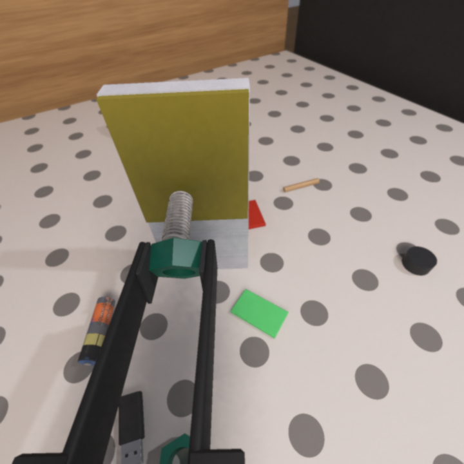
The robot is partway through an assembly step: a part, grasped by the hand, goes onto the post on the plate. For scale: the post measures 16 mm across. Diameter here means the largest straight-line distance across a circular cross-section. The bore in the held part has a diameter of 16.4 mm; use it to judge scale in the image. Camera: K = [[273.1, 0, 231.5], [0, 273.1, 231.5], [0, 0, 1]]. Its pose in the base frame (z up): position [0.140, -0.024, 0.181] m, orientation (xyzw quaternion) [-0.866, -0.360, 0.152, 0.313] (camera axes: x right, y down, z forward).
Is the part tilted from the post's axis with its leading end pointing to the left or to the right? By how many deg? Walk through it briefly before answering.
Leading end at (180,247)
10 mm back along its center line: (179,265)
If it were straight, that would be at (178,263)
The difference has a component of 1.8 px to the right
At about 2.02 px/mm, that's 1.8 / 2.02 = 0.9 mm
Its rear end leans asin(0.9 / 10) = 5° that way, so its leading end points to the left
Final answer: Left, 5°
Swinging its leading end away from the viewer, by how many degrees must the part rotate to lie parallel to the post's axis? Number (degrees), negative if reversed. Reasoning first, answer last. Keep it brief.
Leading end at (180,247)
10 mm back along its center line: (179,265)
If it were straight, that would be at (178,263)
The difference has a component of 3.5 px away from the viewer
At about 1.11 px/mm, that's 3.5 / 1.11 = 3.2 mm
Its rear end leans asin(3.2 / 10) = 19° that way, so its leading end points toward the viewer
Final answer: +19
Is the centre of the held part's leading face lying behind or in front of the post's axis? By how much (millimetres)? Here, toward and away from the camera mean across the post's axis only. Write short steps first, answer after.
Leading end at (180,247), post at (174,244)
Gap along the axis ≈ 11.7 mm
Pushed straight on, it lands at (182,230)
Its miss has a component of 14.8 px toward the viewer
Scale that way ≈ 1.11 px/mm
Offset = 14.8 / 1.11 = 13.3 mm
Final answer: In front, 13.3 mm
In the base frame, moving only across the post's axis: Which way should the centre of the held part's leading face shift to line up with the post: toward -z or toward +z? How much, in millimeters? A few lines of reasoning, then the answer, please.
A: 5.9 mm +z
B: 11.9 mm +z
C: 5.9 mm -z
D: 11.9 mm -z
Move to the right ≈ -3.2 mm, along [0.66, 0.70, -0.27]
Move away from the viewer ≈ 13.3 mm, along [-0.18, -0.20, -0.96]
z: -3.2 × -0.27 + 13.3 × -0.96 = -11.9 mm
Final answer: D
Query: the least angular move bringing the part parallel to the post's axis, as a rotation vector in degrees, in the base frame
[-13, -14, 0]
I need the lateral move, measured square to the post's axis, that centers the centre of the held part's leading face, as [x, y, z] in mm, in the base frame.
[-4.5, -4.9, -12.0]
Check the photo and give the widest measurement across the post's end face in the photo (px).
25 px
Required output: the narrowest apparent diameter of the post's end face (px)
15 px
